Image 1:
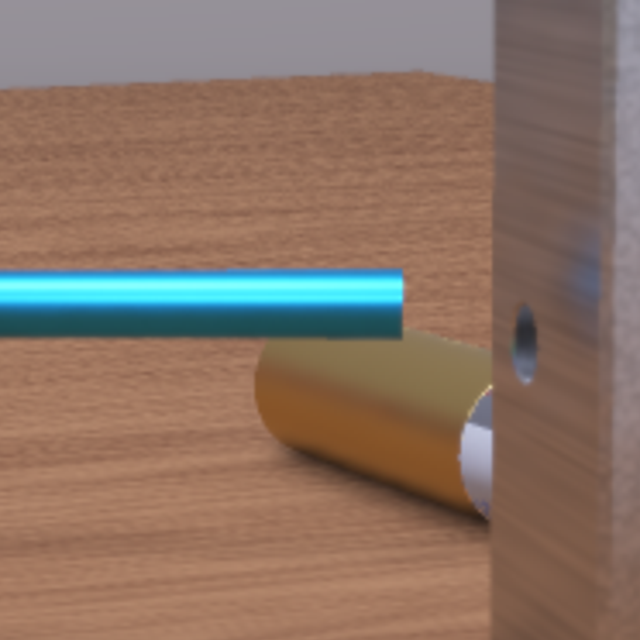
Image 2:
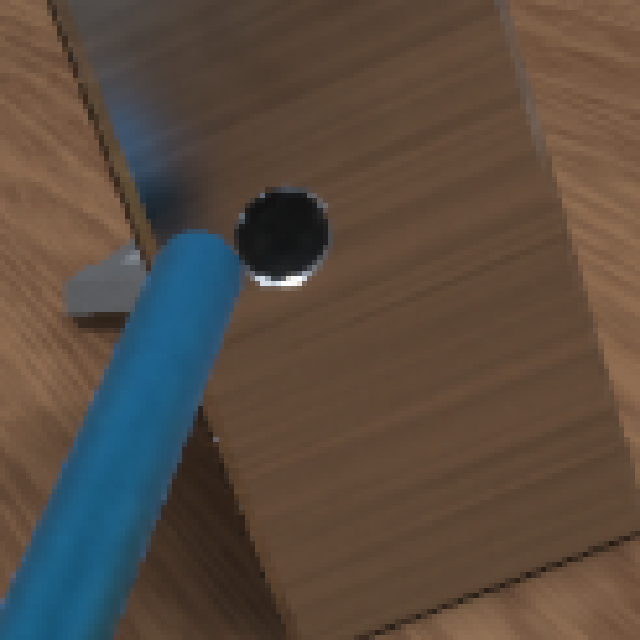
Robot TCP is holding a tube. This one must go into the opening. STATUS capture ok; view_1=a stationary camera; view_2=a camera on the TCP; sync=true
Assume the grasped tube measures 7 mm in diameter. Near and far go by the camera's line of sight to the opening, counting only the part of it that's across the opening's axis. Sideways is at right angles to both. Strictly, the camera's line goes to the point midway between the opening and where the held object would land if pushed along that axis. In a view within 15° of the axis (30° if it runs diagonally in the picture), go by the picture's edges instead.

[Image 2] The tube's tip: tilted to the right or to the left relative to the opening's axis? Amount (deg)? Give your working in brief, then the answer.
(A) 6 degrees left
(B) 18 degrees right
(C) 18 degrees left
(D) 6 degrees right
Tip at [197, 275]
50 mm back along its center line: [61, 613]
If it were straight, that would be at [308, 528]
The difference has a component of 260.6 px to the left
At about 17.29 px/mm, that's 260.6 / 17.29 = 15.1 mm
Its tail end leans asin(15.1 / 50) = 18° that way, so its tip points to the right
Answer: B

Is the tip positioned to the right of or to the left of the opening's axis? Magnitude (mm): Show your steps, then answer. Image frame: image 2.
Tip at [197, 275], opening at [283, 236]
Gap along the axis ≈ 9.8 mm
Pushed straight in, it lands at [181, 240]
Its miss has a component of 92.2 px to the left
Scale that way ≈ 12.96 px/mm
Offset = 92.2 / 12.96 = 7.1 mm
Answer: Left, 7.1 mm

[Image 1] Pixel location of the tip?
[402, 304]

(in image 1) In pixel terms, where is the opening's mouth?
[523, 342]

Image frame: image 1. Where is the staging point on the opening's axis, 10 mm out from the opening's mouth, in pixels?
[423, 346]

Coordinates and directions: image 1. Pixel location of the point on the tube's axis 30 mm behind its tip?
[98, 304]

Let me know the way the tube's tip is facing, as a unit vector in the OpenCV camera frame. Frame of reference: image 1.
[0.98, 0.00, -0.17]

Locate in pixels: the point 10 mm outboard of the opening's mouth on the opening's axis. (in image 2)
[304, 272]

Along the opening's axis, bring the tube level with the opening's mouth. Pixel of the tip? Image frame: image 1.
[498, 300]
